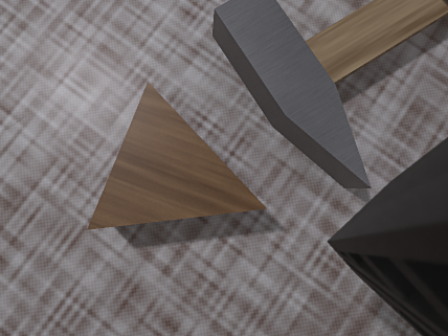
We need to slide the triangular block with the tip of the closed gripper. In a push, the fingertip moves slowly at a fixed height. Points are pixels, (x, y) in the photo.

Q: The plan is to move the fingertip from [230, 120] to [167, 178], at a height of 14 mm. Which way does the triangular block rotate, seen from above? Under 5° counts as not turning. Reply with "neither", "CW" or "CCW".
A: neither
